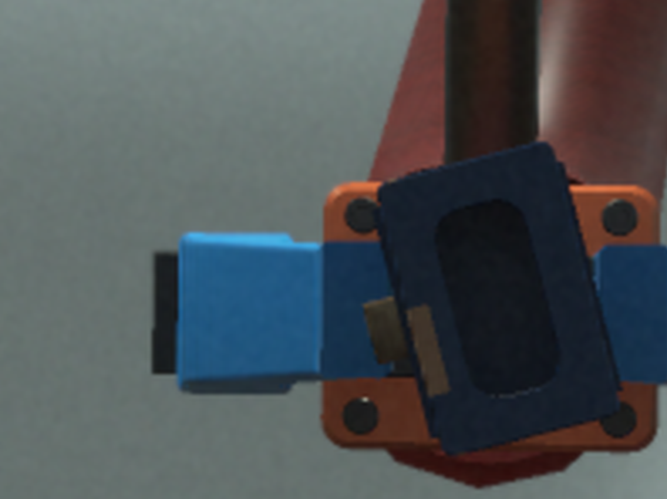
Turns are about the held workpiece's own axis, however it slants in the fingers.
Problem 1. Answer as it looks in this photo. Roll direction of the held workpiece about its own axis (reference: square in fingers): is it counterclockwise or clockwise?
Counterclockwise
